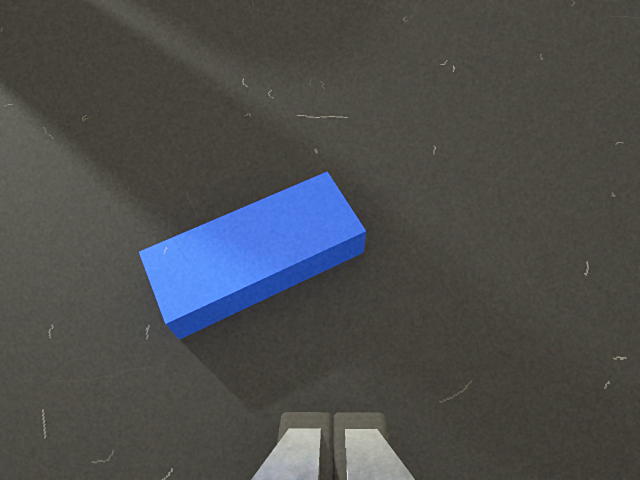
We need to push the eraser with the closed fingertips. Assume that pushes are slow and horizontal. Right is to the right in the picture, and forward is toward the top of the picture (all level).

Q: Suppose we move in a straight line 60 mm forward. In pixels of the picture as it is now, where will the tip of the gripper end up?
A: (328, 203)

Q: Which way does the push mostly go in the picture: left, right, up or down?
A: up

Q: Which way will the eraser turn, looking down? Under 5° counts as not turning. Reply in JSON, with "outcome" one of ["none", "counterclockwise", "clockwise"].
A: {"outcome": "counterclockwise"}
